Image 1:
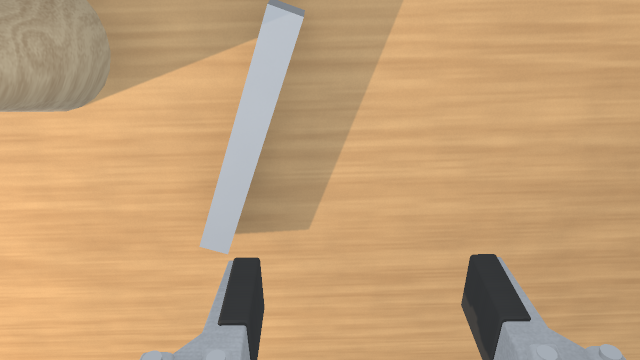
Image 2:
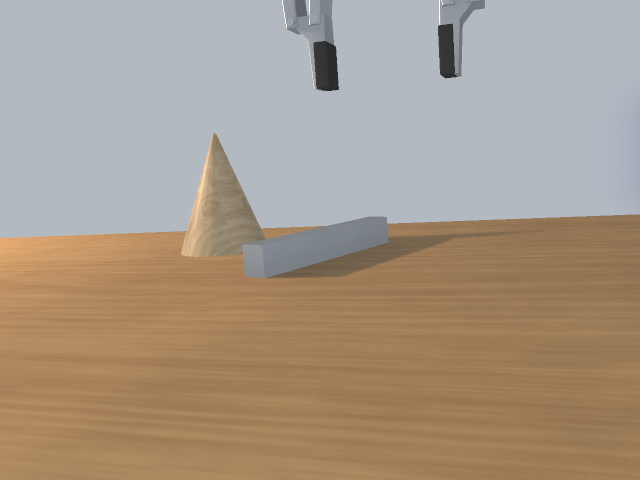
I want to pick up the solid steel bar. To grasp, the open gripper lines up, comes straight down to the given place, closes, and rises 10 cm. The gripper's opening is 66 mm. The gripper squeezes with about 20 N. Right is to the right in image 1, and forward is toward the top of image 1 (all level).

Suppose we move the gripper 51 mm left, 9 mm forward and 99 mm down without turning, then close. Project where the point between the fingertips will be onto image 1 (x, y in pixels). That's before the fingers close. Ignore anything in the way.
[245, 138]

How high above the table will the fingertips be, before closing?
9 mm

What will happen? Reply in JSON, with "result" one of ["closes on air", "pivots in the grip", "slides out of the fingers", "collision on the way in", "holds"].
{"result": "holds"}

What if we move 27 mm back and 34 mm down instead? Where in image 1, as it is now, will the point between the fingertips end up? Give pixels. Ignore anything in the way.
[353, 277]

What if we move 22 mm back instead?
[360, 331]

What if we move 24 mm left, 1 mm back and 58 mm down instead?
[297, 194]

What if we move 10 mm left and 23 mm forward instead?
[334, 223]

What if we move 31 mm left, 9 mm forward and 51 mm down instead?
[277, 183]

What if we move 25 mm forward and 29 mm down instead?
[359, 172]

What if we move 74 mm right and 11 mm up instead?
[609, 305]
